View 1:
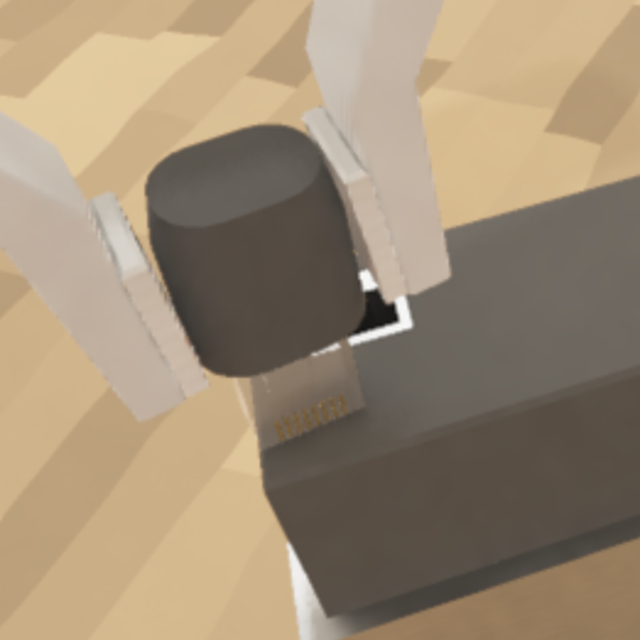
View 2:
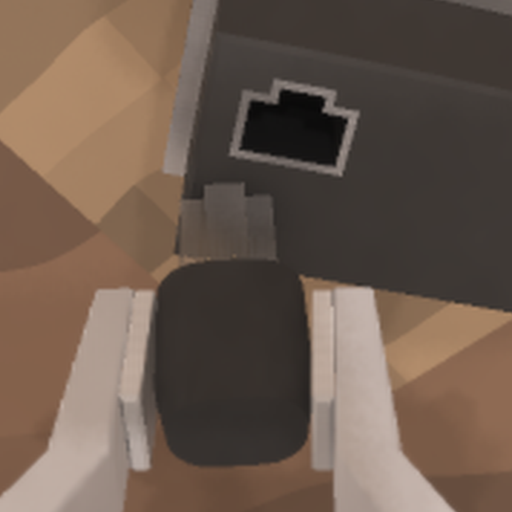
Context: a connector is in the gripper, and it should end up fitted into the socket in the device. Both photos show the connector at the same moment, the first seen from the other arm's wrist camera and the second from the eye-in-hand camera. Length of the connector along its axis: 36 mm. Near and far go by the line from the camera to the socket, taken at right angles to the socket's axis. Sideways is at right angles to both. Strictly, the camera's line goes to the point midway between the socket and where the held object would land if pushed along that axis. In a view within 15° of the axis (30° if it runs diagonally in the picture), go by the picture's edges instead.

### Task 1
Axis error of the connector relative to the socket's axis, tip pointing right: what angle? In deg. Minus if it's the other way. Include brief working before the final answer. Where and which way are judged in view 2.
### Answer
Tip at (226, 216)
30 mm back along its center line: (234, 392)
If it were straight, that would be at (214, 372)
The difference has a component of 20.7 px right
At about 9.19 px/mm, that's 20.7 / 9.19 = 2.3 mm
Its tail end leans asin(2.3 / 30) = 4° that way, so its tip points left
Answer: -4
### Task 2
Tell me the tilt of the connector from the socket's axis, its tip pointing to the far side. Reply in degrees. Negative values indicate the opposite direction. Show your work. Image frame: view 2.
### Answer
Tip at (226, 216)
30 mm back along its center line: (234, 392)
If it were straight, that would be at (214, 372)
The difference has a component of 20.9 px to the far side
At about 6.91 px/mm, that's 20.9 / 6.91 = 3.0 mm
Its tail end leans asin(3.0 / 30) = 6° that way, so its tip points to the near side
Answer: -6
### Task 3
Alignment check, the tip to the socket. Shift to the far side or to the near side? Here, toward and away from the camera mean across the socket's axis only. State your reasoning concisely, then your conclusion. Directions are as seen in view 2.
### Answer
View 2: tip at (226, 216), socket at (293, 133)
View 1: tip at (304, 408), socket at (345, 317)
Let g be the gap along the axis, d the offset away from view 2's camera, and s the offset to the right in view 2
s ≈ -8.0 mm
In view 2 it looks 10.5 mm out along the axis: 0.49 g + 0.87 d + 0.05 s = 10.5
In view 1 it looks -7.8 mm out along the axis: 0.73 g - 0.68 d + 0.03 s = -7.8
Solving: g = 0.9 mm, d = 12.0 mm
Answer: Near side
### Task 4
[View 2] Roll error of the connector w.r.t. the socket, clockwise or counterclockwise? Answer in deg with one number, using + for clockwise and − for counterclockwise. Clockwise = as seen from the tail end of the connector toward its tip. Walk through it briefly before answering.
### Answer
Across its tip, its midline runs from (181, 219) to (271, 214)
Matched to the socket, that would run from (181, 211) to (270, 221)
So it's rolled about 13° counterclockwise
Answer: -13
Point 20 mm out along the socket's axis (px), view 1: (296, 190)
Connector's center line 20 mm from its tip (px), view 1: (268, 287)
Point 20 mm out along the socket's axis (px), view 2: (293, 225)
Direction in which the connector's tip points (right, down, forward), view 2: [-0.08, -0.71, 0.70]
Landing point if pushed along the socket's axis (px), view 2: (226, 212)
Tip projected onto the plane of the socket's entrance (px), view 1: (306, 413)
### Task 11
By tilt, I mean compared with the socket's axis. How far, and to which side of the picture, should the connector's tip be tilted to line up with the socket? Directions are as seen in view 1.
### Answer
4° to the right
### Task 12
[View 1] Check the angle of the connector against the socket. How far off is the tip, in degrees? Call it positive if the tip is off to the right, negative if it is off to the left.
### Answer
-4°
